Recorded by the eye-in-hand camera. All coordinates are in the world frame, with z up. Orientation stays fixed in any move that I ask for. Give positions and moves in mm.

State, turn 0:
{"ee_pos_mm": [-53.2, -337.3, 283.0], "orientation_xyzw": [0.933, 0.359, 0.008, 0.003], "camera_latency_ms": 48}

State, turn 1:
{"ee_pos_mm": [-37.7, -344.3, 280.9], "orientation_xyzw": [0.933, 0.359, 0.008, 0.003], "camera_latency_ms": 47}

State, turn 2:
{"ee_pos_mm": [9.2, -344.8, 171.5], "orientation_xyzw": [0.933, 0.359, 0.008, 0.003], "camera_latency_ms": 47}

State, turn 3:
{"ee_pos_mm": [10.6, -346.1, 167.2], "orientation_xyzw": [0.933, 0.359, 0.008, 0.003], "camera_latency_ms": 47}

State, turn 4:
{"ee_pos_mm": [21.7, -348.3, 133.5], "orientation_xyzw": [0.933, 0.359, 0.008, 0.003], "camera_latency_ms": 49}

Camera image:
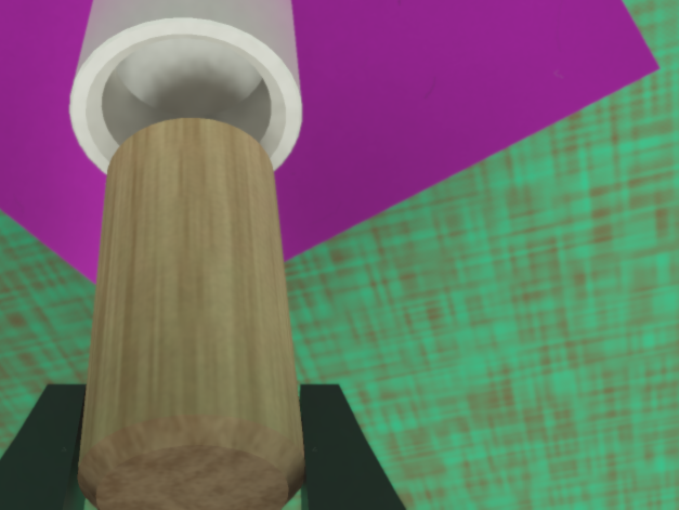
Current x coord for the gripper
21.7

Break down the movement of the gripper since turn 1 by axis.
[59.4, -4.0, -147.4]

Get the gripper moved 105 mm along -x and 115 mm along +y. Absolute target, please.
[-83.3, -233.3, 133.5]

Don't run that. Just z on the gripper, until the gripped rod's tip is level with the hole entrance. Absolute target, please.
[21.7, -348.3, 128.3]

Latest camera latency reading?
49 ms
